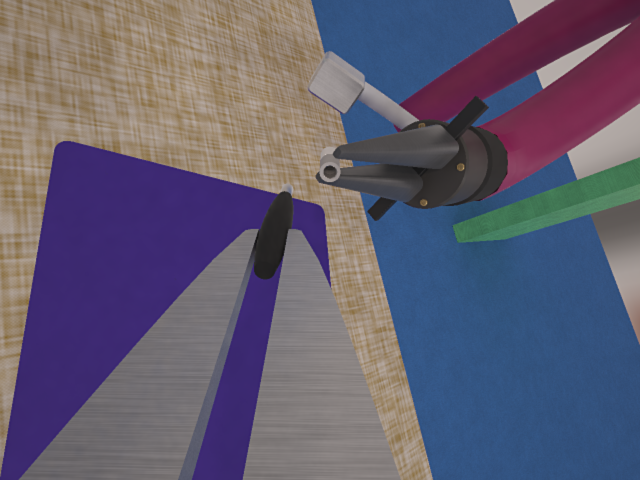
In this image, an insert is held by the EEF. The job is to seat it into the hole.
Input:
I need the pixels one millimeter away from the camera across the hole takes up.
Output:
2.2
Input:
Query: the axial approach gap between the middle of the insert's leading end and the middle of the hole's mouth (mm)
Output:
4.5 mm
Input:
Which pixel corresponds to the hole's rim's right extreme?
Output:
(336, 173)
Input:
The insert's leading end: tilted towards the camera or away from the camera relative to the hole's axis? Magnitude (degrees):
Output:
away, 2°
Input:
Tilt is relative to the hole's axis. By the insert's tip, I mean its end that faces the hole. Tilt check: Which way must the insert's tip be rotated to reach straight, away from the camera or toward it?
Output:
The tip must be rotated 2° toward the camera.
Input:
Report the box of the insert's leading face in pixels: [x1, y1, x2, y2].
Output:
[281, 183, 293, 194]
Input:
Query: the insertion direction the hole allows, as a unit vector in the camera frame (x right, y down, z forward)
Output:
[0.02, -0.49, 0.87]
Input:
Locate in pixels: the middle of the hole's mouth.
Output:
(329, 172)
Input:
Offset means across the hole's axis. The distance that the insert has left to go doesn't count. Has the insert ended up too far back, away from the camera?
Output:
Yes
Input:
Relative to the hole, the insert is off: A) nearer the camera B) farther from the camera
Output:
B
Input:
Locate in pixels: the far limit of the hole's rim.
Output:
(329, 178)
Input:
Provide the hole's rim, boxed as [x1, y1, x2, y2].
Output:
[323, 165, 336, 178]
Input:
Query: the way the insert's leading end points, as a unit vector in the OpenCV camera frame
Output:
[0.02, -0.46, 0.89]
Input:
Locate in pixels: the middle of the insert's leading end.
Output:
(287, 189)
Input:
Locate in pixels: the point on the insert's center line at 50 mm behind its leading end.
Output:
(272, 241)
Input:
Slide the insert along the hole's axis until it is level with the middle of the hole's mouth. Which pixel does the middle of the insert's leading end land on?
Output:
(288, 185)
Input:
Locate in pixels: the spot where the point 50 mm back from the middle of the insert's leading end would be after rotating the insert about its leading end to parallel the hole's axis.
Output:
(273, 246)
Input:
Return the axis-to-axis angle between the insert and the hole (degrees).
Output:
2°
